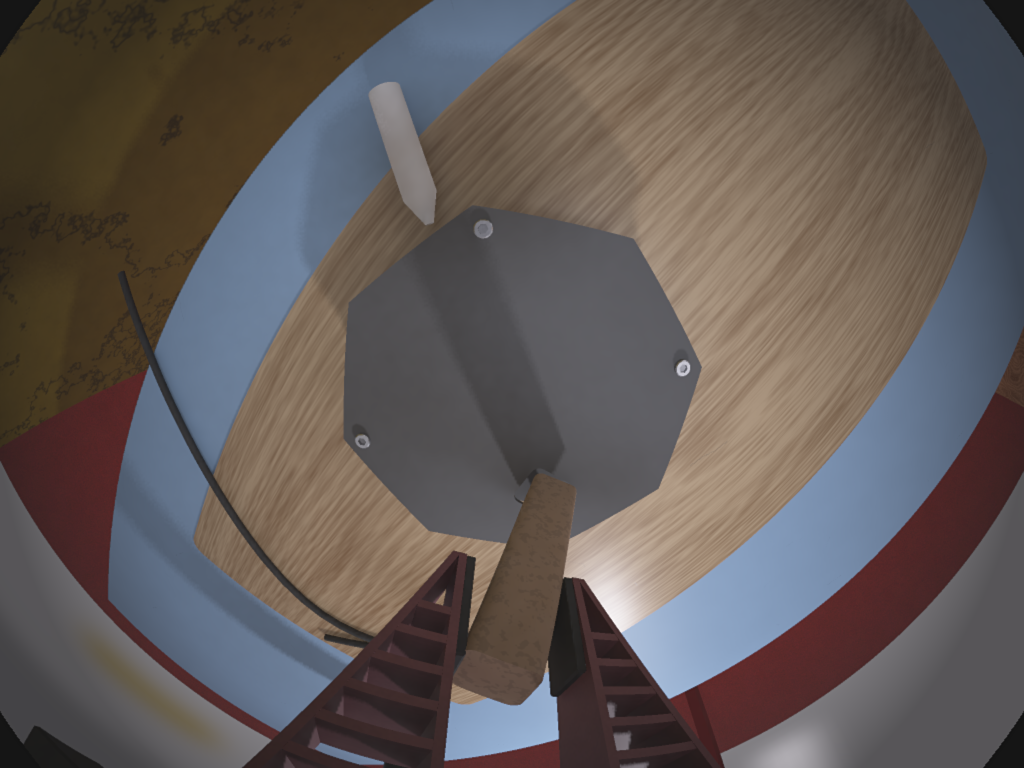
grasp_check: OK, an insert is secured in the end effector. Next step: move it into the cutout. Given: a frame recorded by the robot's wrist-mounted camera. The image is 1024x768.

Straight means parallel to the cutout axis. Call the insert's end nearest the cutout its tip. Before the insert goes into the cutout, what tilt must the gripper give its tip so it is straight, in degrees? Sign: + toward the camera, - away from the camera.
+8°
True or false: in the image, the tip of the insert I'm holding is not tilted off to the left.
True
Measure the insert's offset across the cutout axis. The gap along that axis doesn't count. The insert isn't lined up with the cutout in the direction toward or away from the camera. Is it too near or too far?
Too near
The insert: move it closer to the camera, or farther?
Farther
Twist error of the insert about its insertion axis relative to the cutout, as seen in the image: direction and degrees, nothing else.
counterclockwise 14°
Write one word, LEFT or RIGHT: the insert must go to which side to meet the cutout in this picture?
LEFT
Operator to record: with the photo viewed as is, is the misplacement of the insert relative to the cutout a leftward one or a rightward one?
Rightward
